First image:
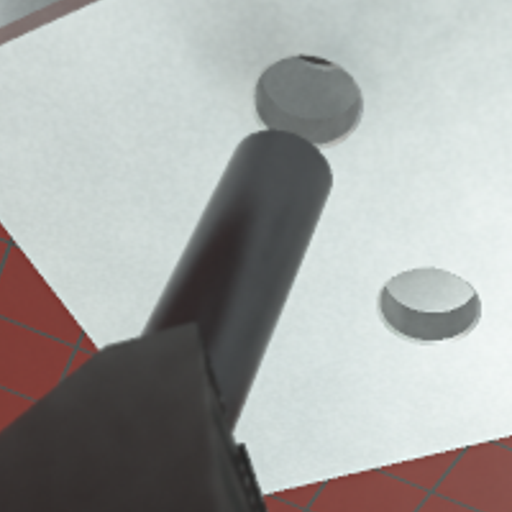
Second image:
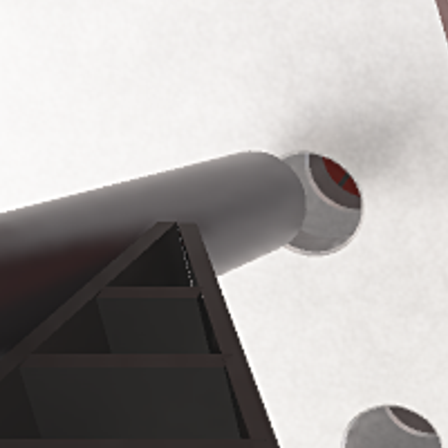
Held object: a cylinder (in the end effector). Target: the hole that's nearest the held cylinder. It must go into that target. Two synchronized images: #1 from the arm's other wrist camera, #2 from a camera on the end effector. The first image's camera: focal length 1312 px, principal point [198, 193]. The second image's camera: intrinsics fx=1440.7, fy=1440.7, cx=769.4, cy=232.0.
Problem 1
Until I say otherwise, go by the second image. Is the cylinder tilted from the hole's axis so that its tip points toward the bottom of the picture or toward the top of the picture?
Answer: Down

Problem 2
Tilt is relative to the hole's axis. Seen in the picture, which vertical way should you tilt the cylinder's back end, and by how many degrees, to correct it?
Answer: Down, 8°

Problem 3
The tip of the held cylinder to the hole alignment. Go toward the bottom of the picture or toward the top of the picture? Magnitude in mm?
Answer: 2.5 mm down

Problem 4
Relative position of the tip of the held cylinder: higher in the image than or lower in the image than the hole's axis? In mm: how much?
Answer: 2.5 mm higher
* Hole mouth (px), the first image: [306, 103]
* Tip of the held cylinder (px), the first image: [281, 172]
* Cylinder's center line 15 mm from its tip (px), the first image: [240, 263]
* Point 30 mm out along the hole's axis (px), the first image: [265, 280]
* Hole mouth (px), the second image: [309, 204]
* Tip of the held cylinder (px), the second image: [254, 202]
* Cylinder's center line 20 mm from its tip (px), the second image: [175, 230]
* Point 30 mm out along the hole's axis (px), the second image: [207, 292]
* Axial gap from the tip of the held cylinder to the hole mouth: 8.1 mm
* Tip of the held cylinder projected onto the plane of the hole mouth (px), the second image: [280, 182]
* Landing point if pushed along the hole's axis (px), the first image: [291, 130]
